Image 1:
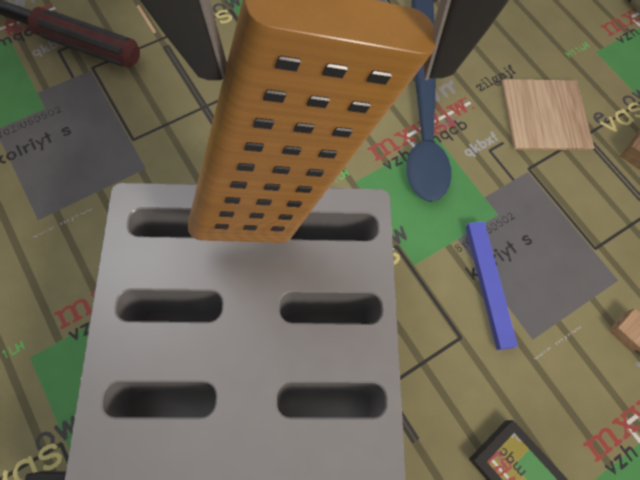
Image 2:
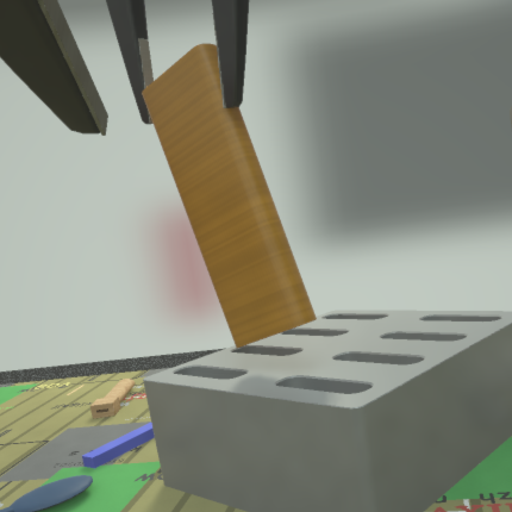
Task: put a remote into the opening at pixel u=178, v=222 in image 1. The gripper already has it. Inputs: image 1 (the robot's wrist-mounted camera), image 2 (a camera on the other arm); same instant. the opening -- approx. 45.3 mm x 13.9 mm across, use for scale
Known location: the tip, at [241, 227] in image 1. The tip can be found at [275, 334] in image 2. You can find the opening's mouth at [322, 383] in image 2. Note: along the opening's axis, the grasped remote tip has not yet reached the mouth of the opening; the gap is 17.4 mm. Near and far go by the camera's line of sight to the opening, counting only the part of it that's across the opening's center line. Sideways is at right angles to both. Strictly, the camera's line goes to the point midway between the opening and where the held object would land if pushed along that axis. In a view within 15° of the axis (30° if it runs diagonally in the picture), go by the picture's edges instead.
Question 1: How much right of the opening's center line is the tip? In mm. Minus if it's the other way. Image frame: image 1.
25.0

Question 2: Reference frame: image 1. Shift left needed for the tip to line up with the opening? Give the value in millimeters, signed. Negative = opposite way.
25.0

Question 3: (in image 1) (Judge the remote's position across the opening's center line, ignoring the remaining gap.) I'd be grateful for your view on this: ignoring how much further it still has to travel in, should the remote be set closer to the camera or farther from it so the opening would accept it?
farther

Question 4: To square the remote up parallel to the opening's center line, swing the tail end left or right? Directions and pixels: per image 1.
left

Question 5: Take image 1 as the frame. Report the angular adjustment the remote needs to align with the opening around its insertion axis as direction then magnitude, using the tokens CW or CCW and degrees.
CW 5

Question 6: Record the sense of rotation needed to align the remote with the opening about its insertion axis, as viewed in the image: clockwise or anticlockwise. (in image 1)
clockwise

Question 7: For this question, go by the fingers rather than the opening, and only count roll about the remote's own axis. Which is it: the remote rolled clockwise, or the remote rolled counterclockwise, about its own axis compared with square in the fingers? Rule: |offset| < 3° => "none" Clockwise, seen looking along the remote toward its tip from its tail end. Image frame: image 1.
counterclockwise

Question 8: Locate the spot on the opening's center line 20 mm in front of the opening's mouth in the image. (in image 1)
[168, 204]

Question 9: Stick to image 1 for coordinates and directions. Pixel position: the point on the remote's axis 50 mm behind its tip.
[268, 173]

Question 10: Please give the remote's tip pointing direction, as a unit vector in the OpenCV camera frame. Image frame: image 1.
[-0.32, 0.35, 0.88]

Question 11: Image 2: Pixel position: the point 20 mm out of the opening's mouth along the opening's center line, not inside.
[315, 336]

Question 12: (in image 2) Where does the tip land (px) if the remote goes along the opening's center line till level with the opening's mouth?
[281, 372]

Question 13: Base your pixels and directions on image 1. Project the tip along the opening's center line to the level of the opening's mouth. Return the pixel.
[244, 242]

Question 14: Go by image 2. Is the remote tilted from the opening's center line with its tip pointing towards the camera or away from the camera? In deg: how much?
towards, 10°

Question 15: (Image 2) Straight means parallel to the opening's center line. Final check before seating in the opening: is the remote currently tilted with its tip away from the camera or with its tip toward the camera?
It is tilted with its tip 10° toward the camera.

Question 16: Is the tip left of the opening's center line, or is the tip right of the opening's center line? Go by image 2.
left

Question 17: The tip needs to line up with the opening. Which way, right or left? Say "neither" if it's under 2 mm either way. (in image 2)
right
